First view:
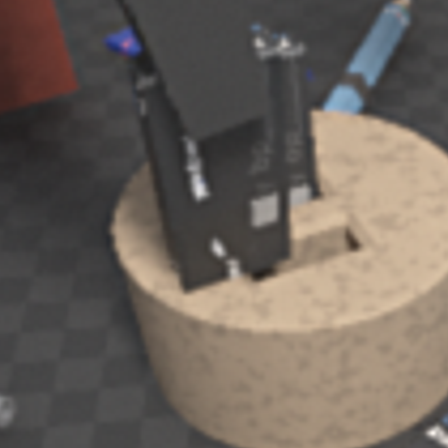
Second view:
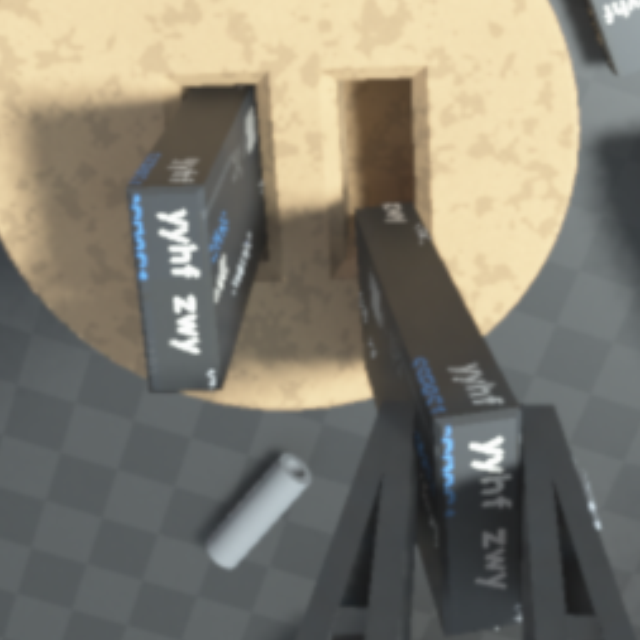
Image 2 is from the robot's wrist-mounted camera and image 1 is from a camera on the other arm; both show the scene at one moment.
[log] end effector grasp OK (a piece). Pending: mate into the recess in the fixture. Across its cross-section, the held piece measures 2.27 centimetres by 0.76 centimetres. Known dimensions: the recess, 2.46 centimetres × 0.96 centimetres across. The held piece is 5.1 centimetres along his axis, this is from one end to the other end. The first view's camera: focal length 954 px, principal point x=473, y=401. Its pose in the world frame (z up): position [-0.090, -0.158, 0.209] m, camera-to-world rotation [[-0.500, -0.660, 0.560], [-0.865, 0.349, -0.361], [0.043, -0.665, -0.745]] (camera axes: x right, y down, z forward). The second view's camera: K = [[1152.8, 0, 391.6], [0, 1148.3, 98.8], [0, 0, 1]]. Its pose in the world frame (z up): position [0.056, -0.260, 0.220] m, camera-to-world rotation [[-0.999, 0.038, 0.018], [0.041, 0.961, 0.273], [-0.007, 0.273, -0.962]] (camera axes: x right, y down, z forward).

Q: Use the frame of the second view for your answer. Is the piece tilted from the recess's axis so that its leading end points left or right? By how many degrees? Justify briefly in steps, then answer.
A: Leading end at x=387, y=284
50 mm back along its center line: x=479, y=520
If it were straight, that would be at x=380, y=524
The difference has a component of 98.6 px right
At about 11.24 px/mm, that's 98.6 / 11.24 = 8.8 mm
Its back end leans asin(8.8 / 50) = 10° that way, so its leading end points left
Answer: 10 degrees left

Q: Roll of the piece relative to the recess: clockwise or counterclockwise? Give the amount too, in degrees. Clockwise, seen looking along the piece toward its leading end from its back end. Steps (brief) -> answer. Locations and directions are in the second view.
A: Across its leading end, its midline runs from x=362, y=287 to x=411, y=281
Matched to the recess, that would run from x=362, y=286 to x=411, y=281
So it's rolled about 1° counterclockwise
Answer: 1 degree counterclockwise

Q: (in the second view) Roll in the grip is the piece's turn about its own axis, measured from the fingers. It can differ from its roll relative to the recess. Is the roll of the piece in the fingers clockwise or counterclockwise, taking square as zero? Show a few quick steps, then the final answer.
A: Across its leading end, its midline runs from x=362, y=287 to x=411, y=281
Square in the fingers, that would run from x=362, y=286 to x=411, y=282
So it's rolled about 2° counterclockwise
Answer: counterclockwise

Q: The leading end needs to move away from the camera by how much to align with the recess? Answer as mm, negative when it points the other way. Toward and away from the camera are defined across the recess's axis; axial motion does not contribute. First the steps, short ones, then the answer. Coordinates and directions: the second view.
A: The second view: leading end at x=387, y=284, recess at x=377, y=175
The first view: leading end at x=233, y=265, recess at x=300, y=245
Let g be the gap along the axis, d the offset away from the second view's camera, and s the offset to the right in the second view
s ≈ 1.8 mm
In the second view it looks 14.1 mm out along the axis: 0.34 g + 0.94 d - 0.02 s = 14.1
In the first view it looks -2.7 mm out along the axis: 0.78 g - 0.16 d - 0.61 s = -2.7
Solving: g = 1.0 mm, d = 14.7 mm
Answer: -14.7

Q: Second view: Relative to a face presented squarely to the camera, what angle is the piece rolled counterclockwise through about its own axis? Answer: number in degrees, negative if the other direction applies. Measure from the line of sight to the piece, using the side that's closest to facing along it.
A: -16
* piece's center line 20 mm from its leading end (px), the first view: x=223, y=194
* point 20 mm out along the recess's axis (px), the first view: x=291, y=163
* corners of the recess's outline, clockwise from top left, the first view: x=235, y=249, x=344, y=216, x=364, y=241, x=253, y=277
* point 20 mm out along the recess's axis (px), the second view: x=374, y=235
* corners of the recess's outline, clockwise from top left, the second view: x=334, y=83, x=411, y=81, x=418, y=262, x=345, y=265
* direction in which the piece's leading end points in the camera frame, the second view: [-0.17, -0.27, 0.95]
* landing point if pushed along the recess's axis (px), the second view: x=387, y=281
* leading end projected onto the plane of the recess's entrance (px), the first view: x=233, y=268

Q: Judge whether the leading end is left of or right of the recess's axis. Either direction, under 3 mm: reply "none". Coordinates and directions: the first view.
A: left

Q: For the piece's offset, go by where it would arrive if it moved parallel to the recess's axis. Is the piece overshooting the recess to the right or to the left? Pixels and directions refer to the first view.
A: left

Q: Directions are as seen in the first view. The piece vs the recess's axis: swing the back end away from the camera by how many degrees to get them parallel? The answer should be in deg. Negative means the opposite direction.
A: 10

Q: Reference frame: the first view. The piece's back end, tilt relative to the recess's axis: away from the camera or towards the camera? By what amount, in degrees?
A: 10 degrees towards
